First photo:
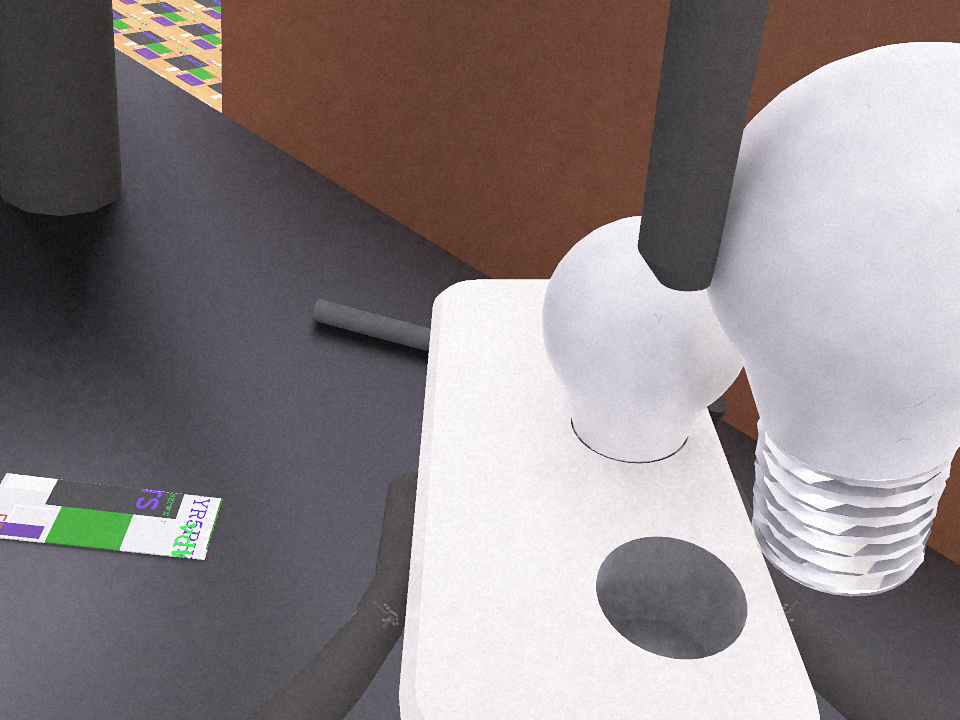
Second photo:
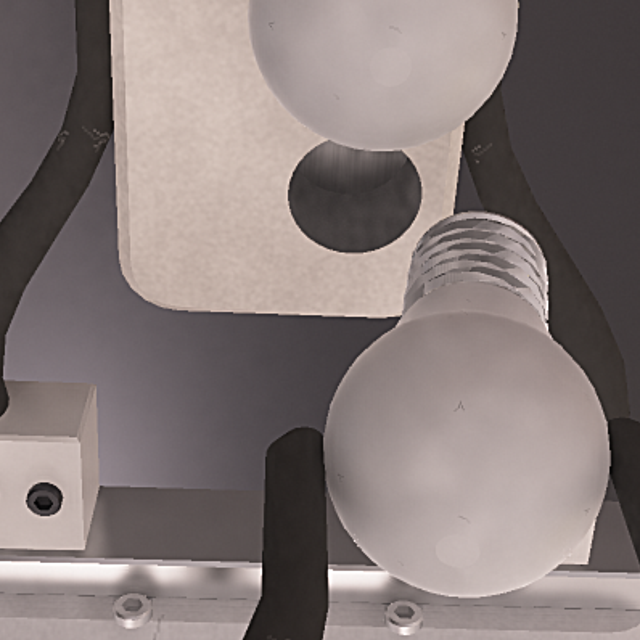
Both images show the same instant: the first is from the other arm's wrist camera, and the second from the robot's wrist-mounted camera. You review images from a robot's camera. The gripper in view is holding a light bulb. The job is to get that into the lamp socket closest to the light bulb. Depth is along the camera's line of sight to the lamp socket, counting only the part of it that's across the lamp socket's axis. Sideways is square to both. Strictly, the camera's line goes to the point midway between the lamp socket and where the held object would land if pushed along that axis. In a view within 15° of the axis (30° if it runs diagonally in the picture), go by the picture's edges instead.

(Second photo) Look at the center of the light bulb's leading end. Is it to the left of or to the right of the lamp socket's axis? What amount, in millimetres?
11.4 mm right
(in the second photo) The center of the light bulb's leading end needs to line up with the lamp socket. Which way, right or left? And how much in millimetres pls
11.4 mm left
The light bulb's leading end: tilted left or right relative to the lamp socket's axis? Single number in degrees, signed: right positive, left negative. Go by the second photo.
9
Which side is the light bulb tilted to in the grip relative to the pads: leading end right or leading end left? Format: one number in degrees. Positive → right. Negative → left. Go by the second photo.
9
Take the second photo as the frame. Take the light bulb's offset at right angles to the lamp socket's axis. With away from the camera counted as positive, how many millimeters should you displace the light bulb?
-4.7 mm
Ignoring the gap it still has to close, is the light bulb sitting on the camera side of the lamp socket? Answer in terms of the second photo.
No
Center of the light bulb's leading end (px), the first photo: (834,533)
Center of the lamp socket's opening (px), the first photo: (670,593)
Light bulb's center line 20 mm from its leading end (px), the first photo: (867,349)
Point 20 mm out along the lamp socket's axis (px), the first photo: (707,439)
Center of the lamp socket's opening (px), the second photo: (355,195)
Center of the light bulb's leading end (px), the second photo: (477,267)
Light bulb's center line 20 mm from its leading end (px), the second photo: (469,385)
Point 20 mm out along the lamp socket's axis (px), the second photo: (363,295)
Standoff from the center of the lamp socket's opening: 10.8 mm
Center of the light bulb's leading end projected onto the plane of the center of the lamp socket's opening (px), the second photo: (465,216)
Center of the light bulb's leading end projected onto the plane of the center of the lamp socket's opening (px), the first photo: (802,610)
